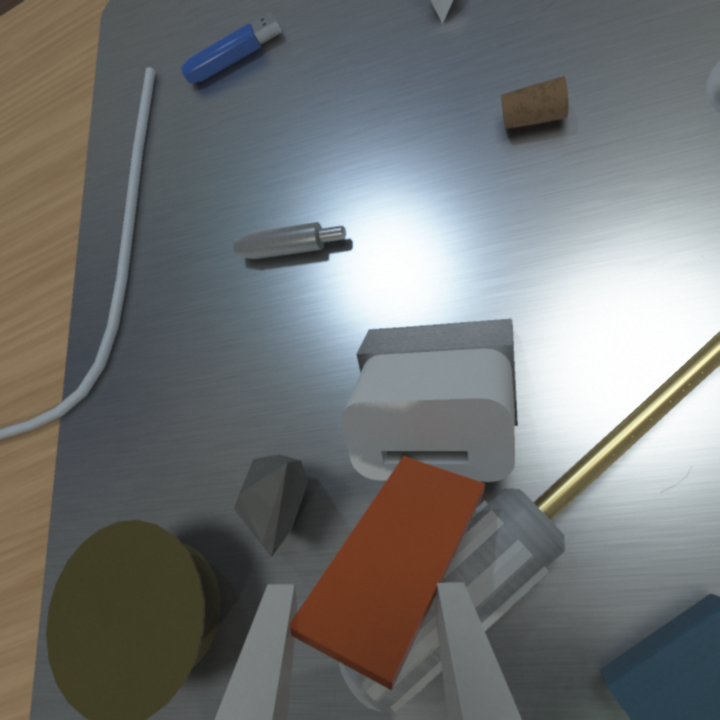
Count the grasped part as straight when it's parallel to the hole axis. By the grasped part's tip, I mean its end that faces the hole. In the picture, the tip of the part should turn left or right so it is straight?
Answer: left
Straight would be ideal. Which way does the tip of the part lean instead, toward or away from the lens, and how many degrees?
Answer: Toward the lens, 4°
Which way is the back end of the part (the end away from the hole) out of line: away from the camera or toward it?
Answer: Away from the camera
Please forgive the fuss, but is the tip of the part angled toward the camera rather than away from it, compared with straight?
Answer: Yes
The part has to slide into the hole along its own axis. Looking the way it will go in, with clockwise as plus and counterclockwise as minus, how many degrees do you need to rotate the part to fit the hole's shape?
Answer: -10°
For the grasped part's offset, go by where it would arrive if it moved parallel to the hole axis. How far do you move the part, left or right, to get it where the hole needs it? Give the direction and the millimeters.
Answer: 6 mm left
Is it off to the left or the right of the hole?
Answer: right
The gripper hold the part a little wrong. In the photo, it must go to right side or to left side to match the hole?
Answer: Left side
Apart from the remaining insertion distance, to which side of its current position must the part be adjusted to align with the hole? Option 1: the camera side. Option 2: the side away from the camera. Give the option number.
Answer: 2
